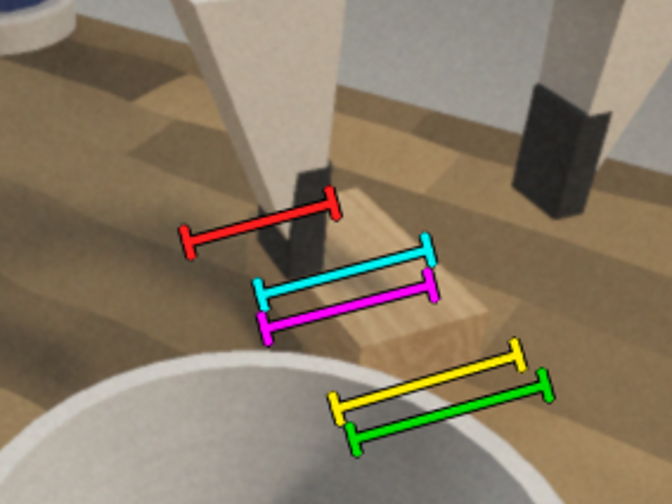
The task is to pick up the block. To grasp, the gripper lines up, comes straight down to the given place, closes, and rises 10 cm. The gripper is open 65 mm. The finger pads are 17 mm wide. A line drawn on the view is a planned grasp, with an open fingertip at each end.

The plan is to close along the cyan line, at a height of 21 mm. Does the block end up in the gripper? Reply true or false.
true
